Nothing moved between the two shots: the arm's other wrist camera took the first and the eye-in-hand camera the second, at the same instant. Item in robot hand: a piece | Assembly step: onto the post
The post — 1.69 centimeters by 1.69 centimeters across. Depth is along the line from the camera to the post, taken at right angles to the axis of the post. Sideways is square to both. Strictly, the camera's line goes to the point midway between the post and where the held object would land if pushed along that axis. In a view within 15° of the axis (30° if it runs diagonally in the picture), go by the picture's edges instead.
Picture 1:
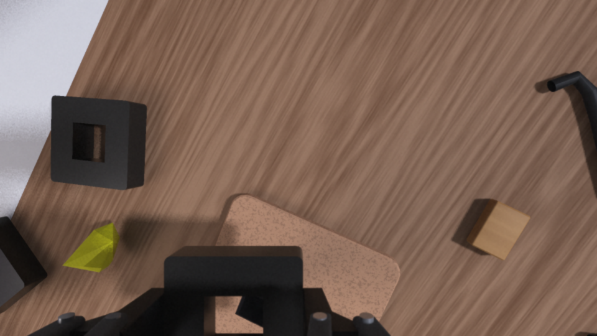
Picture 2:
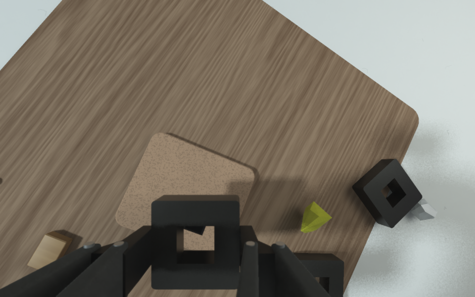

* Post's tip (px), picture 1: (254, 309)
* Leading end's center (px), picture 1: (241, 307)
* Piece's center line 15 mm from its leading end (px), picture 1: (234, 323)
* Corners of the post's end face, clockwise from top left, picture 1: (247, 292), (271, 303), (261, 326), (238, 314)
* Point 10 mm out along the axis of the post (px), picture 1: (247, 320)
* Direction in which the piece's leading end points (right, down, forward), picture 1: [0.00, 0.00, 1.00]
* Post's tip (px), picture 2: (196, 222)
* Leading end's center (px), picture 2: (200, 233)
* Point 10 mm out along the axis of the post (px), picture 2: (195, 226)
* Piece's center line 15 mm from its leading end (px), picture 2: (196, 243)
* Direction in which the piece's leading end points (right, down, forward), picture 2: [0.00, 0.00, 1.00]
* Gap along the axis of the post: 9.1 mm
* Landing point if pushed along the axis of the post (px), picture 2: (200, 229)
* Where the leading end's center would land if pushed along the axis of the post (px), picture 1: (247, 297)
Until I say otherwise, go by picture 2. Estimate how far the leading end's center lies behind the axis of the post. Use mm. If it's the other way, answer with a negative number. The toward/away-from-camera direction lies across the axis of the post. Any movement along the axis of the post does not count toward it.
+5.4
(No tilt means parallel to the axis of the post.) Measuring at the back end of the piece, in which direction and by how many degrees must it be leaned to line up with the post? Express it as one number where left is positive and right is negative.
-9°
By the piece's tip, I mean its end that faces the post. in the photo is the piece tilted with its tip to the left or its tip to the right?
right
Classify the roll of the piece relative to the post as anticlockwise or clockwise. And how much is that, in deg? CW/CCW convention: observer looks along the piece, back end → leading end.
Anticlockwise, 22°
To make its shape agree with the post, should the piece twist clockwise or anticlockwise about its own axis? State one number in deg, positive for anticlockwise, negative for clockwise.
-22
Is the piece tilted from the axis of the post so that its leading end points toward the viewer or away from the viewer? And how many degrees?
Toward, 5°
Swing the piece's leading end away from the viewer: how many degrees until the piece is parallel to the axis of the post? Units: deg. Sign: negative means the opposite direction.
+5
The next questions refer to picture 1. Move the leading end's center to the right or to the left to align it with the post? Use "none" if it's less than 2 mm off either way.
Right
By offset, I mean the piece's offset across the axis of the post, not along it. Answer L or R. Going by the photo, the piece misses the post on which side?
L
